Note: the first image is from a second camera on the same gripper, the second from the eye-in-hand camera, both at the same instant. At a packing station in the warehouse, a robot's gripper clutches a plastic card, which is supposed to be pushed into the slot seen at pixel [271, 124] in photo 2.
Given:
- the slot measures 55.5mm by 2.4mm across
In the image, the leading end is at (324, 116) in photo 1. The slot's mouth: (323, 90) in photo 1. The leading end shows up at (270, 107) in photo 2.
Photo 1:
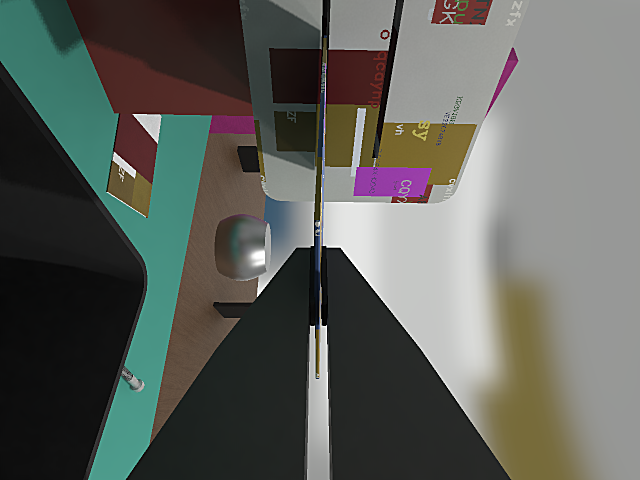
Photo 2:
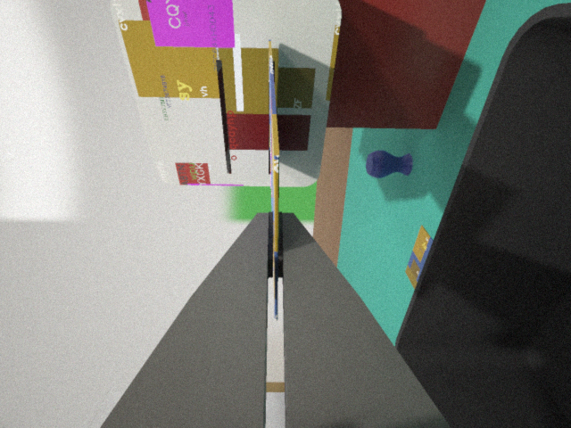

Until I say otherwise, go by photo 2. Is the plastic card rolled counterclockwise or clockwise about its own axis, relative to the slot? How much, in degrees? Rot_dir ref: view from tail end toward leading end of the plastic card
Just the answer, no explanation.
1 degree counterclockwise

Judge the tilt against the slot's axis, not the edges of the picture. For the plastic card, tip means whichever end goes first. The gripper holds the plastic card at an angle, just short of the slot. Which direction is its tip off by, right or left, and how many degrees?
Left, 2 degrees

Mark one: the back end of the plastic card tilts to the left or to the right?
right

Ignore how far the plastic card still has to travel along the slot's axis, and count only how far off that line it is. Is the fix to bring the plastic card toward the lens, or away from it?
Away from the lens, 9 mm.

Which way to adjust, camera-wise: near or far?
Far.

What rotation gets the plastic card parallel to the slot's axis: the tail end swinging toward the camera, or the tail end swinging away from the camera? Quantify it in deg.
1 degree toward
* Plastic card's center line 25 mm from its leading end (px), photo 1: (323, 153)
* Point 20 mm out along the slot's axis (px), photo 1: (324, 118)
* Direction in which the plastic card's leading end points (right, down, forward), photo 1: [0.03, -0.71, 0.70]
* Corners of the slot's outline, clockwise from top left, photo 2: (269, 61), (274, 61), (273, 174), (268, 174)
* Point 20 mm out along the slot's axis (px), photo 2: (270, 145)
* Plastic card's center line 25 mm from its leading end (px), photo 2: (271, 133)
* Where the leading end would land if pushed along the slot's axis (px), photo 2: (270, 105)
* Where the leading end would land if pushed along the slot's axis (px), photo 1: (324, 114)
